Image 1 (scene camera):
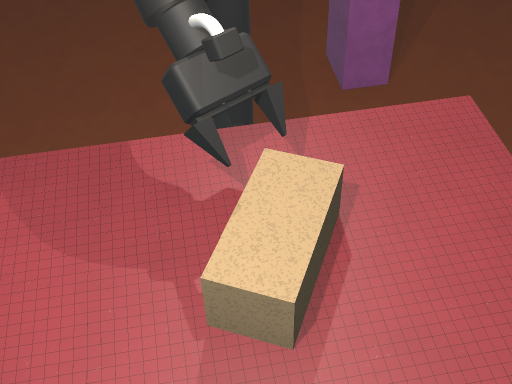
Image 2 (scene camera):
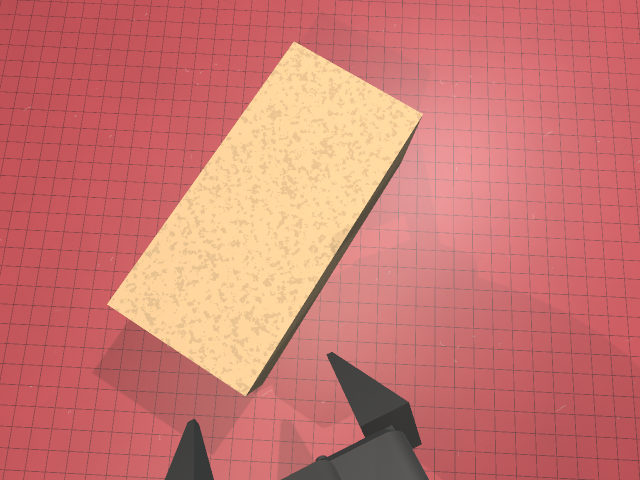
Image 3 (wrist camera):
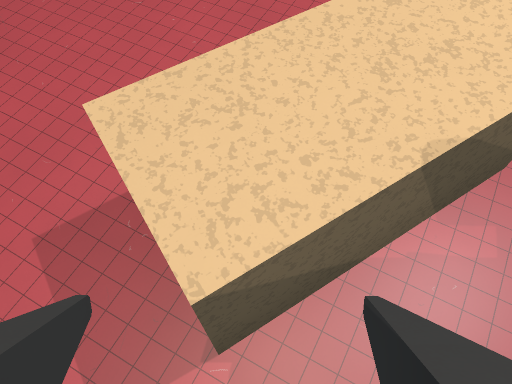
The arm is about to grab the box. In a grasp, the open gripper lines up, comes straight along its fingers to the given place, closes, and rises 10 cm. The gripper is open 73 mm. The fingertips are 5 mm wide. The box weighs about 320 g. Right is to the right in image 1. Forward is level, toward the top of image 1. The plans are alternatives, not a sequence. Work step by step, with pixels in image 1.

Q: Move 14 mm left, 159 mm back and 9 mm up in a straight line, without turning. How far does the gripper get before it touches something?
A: Path of the gripper's tip: (257, 150) to (242, 261)
Height above the table: 79 mm to 88 mm
Nothing is in the way.
Answer: All the way

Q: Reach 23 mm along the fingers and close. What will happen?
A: Open fingertips: (241, 184) and (293, 154)
Their height above the table: 65 mm
Way in: clear.
The fingers overlap it by 21 mm from their tips.
They meet a corner or a slope.
That's too steep for friction to hold.
Answer: It slips out as the fingers close.
